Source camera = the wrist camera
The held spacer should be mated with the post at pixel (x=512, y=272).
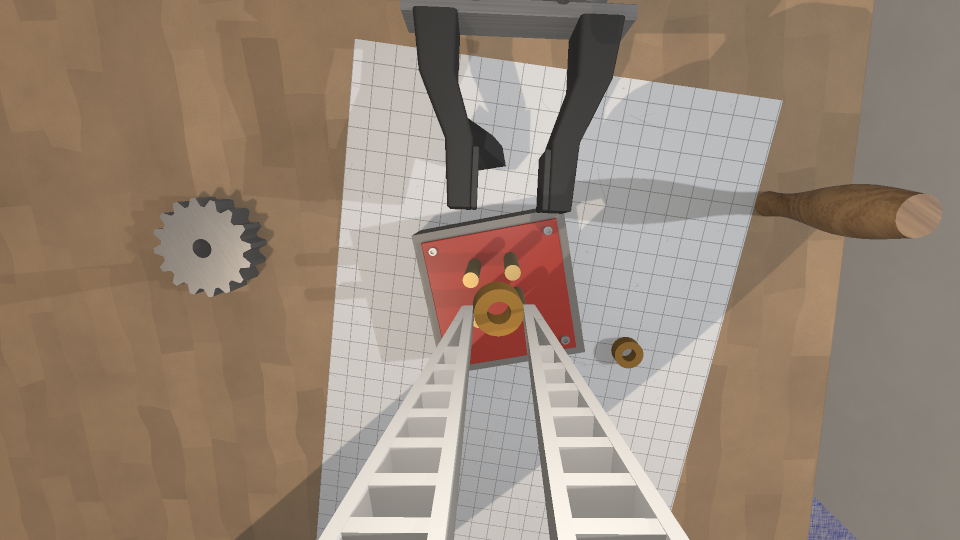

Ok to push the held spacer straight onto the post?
No. Swing the held spacer's tail end 6° to the left and 5° toward the top of the picture, pivoting on its leading end. Move the held spacer 7.1 mm to the right and 2.9 mm toward the top of the picture. Then slide it straight on.
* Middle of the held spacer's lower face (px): (496, 304)
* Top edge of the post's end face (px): (512, 264)
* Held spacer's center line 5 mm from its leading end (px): (498, 309)
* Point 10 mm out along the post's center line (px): (513, 277)
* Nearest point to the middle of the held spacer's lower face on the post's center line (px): (516, 296)
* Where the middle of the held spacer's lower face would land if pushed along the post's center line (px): (496, 279)
